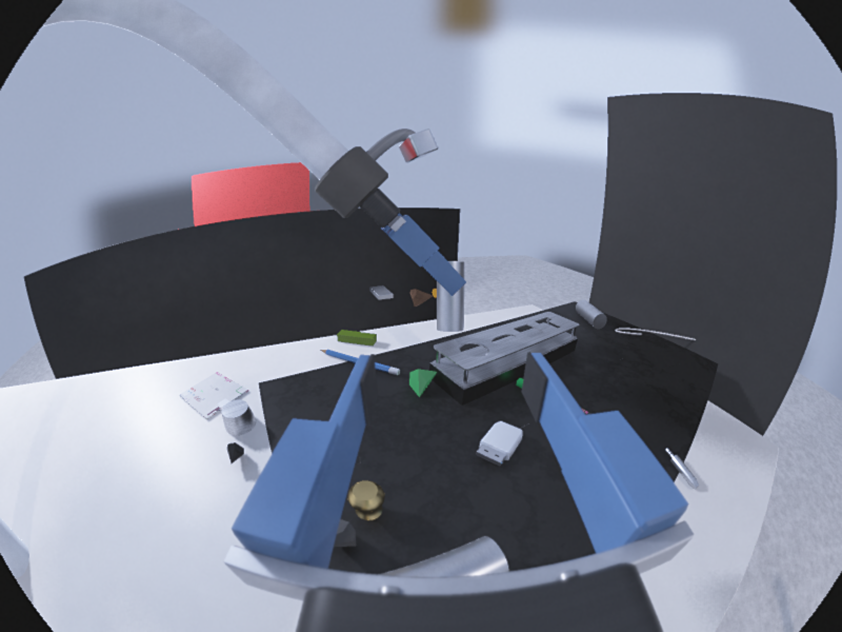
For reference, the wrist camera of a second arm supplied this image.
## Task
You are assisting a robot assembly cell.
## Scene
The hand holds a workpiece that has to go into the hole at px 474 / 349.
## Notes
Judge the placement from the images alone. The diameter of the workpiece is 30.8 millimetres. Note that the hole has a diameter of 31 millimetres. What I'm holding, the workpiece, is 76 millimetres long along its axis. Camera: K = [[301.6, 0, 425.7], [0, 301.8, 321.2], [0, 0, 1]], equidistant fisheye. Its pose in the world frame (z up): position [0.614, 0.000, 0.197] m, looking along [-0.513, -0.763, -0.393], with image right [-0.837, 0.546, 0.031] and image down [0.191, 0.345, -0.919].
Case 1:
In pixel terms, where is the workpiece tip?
(450, 329)
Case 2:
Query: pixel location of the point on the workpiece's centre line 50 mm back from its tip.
(450, 285)
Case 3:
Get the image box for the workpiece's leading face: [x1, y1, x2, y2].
[436, 327, 463, 331]
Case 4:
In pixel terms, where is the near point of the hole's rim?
(474, 355)
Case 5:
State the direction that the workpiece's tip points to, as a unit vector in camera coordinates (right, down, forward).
[0.00, 0.99, 0.13]
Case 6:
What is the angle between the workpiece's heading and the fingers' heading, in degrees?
49°
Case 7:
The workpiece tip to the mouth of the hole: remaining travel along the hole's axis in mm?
13.0 mm
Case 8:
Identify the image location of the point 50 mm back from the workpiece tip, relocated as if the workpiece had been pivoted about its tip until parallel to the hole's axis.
(453, 287)
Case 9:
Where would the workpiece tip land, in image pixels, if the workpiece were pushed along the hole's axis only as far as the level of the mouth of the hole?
(449, 339)
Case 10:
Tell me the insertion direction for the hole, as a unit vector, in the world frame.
[0.00, 0.00, -1.00]
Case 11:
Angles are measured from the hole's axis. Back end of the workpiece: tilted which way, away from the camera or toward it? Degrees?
Away from the camera, 15°
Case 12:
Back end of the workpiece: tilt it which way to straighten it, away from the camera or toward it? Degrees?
Toward the camera, 15°
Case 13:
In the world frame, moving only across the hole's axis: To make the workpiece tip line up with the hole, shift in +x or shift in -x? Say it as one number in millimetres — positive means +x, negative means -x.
-10.1
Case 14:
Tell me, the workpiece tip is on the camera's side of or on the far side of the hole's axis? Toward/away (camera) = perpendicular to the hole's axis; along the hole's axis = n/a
far side
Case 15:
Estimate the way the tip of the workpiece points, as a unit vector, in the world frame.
[0.12, 0.24, -0.96]
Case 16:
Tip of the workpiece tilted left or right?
Right
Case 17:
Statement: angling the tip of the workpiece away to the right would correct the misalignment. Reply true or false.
false
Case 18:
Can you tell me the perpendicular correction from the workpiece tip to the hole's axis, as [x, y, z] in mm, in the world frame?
[-10.1, 31.5, 0.0]
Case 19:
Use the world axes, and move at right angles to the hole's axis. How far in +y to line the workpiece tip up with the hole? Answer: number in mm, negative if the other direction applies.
+31.5
